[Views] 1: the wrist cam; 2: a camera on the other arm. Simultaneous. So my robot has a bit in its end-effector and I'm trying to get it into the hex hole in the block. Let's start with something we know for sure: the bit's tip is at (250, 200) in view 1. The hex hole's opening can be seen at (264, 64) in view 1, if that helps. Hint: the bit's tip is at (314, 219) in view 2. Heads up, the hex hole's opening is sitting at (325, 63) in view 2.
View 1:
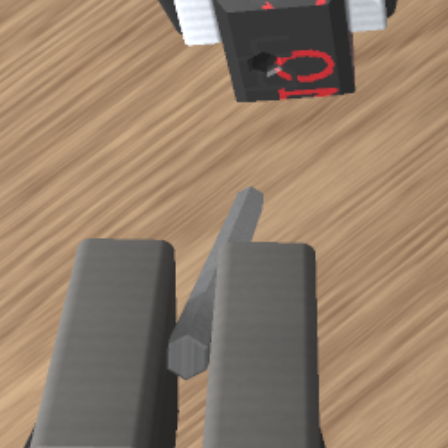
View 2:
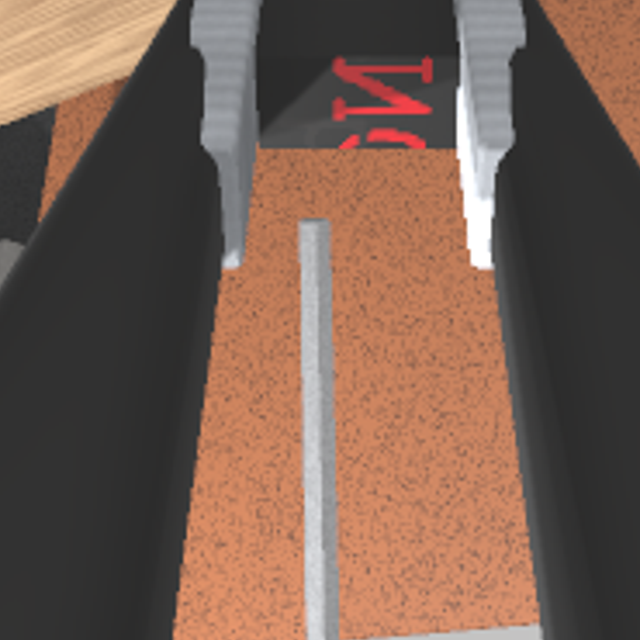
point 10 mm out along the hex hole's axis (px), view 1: (263, 108)
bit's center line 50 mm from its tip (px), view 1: (216, 283)
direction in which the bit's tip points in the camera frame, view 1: [0.05, -0.09, 0.99]
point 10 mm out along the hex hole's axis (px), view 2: (326, 122)
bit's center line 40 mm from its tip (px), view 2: (321, 559)
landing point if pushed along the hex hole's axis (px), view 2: (310, 61)
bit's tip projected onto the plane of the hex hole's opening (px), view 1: (254, 66)
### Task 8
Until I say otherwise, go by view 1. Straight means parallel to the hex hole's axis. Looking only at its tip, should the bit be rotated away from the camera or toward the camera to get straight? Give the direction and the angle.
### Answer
Toward the camera, 42.8°
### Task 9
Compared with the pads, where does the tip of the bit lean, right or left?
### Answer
right
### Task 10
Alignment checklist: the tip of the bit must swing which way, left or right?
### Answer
left
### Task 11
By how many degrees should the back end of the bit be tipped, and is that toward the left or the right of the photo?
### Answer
4.1°, toward the right.
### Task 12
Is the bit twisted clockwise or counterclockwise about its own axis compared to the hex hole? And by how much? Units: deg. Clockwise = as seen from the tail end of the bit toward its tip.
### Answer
clockwise, 8.0°
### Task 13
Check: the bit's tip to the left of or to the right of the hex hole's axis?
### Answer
left
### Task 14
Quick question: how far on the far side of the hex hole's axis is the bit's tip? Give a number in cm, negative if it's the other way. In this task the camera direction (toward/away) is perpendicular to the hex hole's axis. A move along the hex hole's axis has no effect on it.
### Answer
0.07
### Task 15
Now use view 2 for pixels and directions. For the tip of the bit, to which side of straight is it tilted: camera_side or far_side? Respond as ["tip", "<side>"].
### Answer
["tip", "far_side"]
